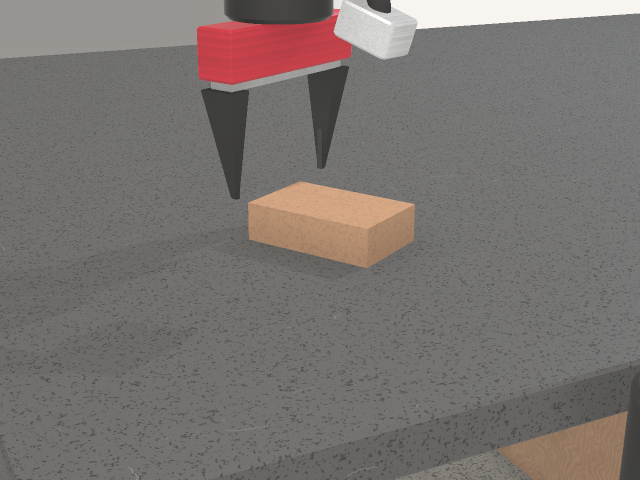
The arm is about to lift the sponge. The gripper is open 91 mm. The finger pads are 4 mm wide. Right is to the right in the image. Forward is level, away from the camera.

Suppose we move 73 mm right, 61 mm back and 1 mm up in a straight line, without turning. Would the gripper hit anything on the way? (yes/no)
no
